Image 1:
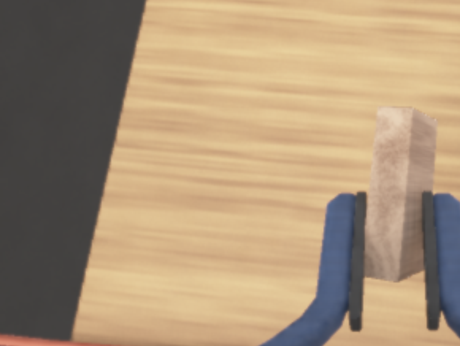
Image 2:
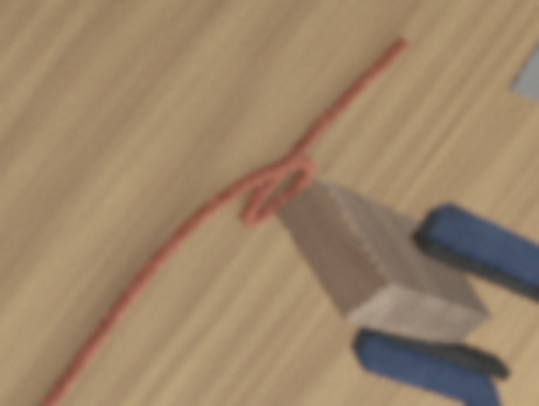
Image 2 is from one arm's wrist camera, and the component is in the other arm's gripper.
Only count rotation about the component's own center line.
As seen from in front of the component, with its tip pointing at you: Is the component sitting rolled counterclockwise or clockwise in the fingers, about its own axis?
Clockwise
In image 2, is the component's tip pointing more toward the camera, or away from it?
Toward
